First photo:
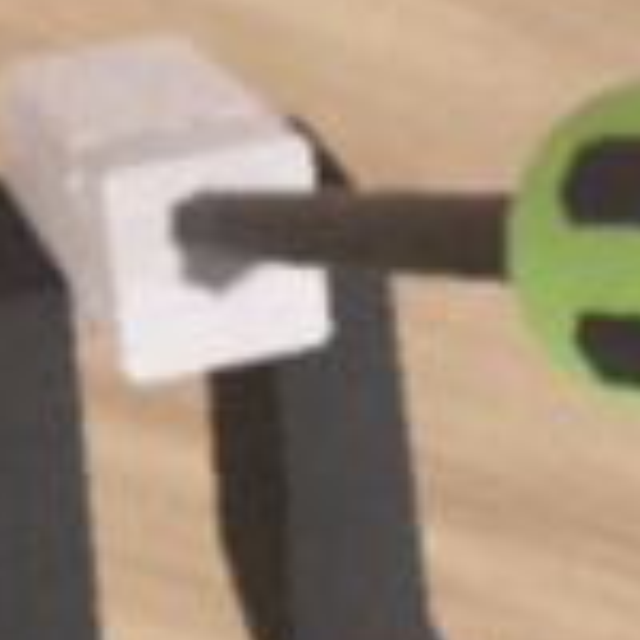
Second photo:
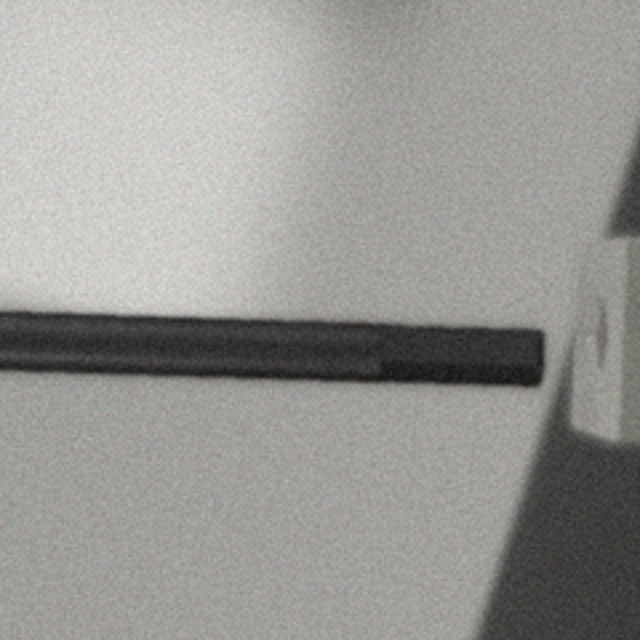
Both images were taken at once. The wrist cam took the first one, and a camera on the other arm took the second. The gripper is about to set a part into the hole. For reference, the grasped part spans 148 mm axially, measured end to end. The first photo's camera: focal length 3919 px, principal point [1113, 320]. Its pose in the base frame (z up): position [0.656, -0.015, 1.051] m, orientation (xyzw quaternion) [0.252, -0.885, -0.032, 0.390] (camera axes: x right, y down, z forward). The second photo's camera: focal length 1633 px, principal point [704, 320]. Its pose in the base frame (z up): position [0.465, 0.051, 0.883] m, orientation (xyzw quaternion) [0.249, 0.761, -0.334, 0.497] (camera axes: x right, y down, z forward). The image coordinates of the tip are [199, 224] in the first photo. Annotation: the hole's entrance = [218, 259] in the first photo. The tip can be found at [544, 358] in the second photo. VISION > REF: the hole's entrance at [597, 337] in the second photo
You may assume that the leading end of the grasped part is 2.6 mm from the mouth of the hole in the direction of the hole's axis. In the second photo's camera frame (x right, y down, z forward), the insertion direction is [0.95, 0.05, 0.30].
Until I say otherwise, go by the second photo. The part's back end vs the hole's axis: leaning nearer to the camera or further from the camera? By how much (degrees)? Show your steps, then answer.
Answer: If it were straight, the part would be seen about 78° from end-on
It's seen about 95° from end-on
Its back end leans 95 - 78 = 17° further from the camera, so its tip points nearer to the camera
Final answer: further, 17°
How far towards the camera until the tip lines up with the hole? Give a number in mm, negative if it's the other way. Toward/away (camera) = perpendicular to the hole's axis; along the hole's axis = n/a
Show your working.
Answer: The second photo: tip at [544, 358], hole at [597, 337]
The first photo: tip at [199, 224], hole at [218, 259]
Let g be the gap along the axis, d the offset away from the second photo's camera, and s the offset downward in the second photo
s ≈ 1.5 mm
In the second photo it looks 3.3 mm out along the axis: 0.97 g + 0.23 d = 3.3
In the first photo it looks -2.1 mm out along the axis: 0.43 g - 0.74 d - 0.52 s = -2.1
Solving: g = 2.6 mm, d = 3.3 mm
Final answer: 3.3
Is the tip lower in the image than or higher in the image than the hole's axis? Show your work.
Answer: Tip at [544, 358], hole at [597, 337]
Gap along the axis ≈ 2.6 mm
Pushed straight in, it lands at [583, 359]
Its miss has a component of 23.4 px toward the bottom of the picture
Scale that way ≈ 15.94 px/mm
Offset = 23.4 / 15.94 = 1.5 mm
Final answer: lower
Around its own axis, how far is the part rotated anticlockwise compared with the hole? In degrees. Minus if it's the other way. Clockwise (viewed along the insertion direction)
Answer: -12
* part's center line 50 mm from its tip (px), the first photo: [477, 236]
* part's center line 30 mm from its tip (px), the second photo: [68, 343]
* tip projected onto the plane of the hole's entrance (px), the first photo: [185, 211]
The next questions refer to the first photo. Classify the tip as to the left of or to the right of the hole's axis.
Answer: left
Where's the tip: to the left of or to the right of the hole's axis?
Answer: left
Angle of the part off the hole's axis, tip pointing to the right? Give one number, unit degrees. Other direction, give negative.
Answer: 1
